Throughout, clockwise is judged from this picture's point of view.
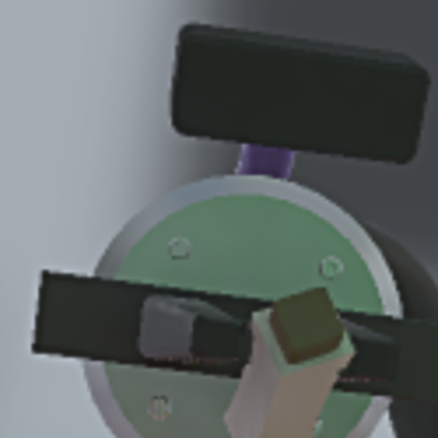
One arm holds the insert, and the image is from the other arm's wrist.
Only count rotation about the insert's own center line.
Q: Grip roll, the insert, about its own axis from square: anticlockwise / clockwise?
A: Anticlockwise
